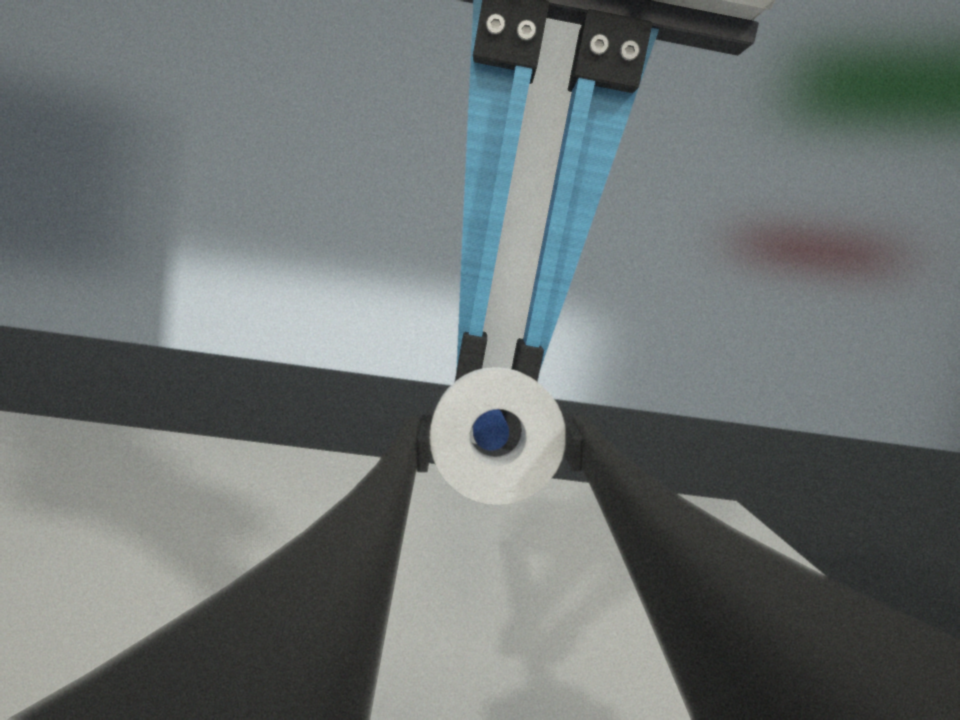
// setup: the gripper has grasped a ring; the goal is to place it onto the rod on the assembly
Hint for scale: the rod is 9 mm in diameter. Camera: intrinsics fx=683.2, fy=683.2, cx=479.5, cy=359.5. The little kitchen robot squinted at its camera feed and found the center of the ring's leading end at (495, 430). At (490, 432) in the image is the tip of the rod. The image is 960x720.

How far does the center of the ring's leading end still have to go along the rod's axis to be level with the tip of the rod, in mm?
Unclear from nearly end-on: roughly 1 to 19 mm. A side view would help.
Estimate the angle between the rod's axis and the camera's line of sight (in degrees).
8
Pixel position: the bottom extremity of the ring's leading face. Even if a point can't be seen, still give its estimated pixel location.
(495, 492)
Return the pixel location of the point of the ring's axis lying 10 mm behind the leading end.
(497, 436)
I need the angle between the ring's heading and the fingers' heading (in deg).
9
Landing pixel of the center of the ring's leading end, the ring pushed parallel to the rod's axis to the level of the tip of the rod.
(493, 424)
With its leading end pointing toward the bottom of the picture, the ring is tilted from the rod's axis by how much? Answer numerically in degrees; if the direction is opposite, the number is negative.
0
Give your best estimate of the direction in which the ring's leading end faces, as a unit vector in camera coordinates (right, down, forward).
[-0.03, -0.03, 1.00]
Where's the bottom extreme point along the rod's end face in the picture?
(490, 450)
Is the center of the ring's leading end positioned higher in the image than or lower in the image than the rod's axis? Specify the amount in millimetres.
2 mm higher
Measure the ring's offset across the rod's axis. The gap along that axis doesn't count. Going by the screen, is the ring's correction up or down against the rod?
The correction is down on the screen.
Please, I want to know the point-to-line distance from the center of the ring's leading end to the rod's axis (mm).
2
